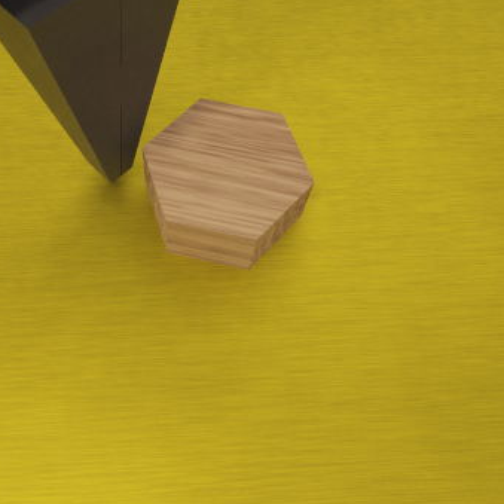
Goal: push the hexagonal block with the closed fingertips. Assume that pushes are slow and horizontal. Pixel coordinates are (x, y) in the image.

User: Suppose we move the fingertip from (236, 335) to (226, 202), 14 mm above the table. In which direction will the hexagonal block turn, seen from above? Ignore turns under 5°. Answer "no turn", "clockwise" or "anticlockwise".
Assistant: no turn
